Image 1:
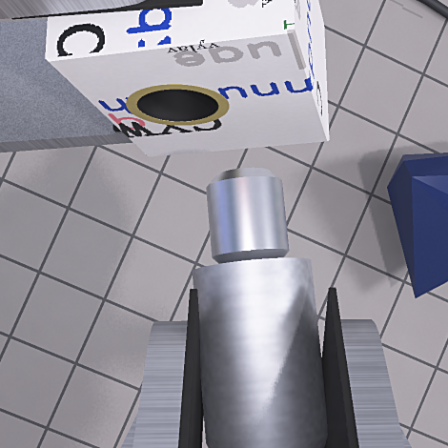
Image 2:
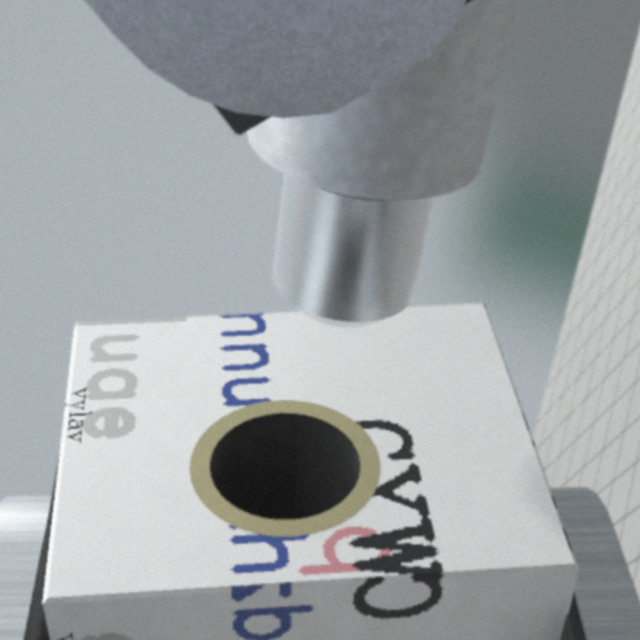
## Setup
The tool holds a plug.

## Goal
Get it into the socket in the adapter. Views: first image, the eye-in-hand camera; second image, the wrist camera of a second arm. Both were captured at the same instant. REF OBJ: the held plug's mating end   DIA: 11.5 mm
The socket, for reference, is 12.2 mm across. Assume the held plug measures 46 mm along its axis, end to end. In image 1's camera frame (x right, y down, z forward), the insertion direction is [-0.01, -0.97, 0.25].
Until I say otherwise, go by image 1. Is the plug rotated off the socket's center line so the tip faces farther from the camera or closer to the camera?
Closer

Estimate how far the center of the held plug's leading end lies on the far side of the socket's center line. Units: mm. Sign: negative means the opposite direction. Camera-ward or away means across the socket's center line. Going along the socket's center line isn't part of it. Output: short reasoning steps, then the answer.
Image 1: tip at (243, 173), socket at (178, 106)
Image 2: tip at (340, 299), socket at (285, 464)
Let g be the gap along the axis, d the offset away from image 1's camera, and s the offset to the right in image 1
s ≈ 9.8 mm
In image 1 it looks 9.9 mm out along the axis: 0.92 g + 0.39 d - 0.02 s = 9.9
In image 2 it looks 4.6 mm across the axis (right is positive): 0.98 d + 0.19 s = 4.6
Solving: g = 9.8 mm, d = 2.8 mm
Answer: 2.8

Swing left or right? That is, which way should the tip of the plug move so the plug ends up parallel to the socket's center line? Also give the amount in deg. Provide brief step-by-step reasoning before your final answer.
Tip at (243, 173)
30 mm back along its center line: (261, 375)
If it were straight, that would be at (245, 376)
The difference has a component of 17.3 px right
At about 6.99 px/mm, that's 17.3 / 6.99 = 2.5 mm
Its back end leans asin(2.5 / 30) = 5° that way, so its tip points left
Answer: 5° right

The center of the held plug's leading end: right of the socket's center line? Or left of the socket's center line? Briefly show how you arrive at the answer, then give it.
Tip at (243, 173), socket at (178, 106)
Gap along the axis ≈ 9.8 mm
Pushed straight in, it lands at (242, 113)
Its miss has a component of 64.3 px right
Scale that way ≈ 6.58 px/mm
Offset = 64.3 / 6.58 = 9.8 mm
Answer: Right
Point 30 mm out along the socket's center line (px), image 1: (175, 305)
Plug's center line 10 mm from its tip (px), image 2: (357, 191)
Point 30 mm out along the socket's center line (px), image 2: (284, 131)
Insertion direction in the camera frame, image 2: [-0.01, 0.78, 0.62]
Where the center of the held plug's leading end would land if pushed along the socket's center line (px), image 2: (337, 389)
